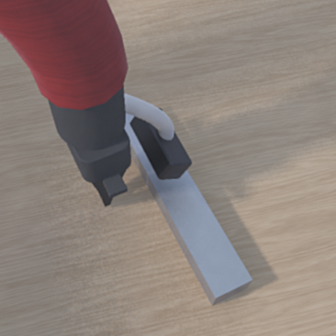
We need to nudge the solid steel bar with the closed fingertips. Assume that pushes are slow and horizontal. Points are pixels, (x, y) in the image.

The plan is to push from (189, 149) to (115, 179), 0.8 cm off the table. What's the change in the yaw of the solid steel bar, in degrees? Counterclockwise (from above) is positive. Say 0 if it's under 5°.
33
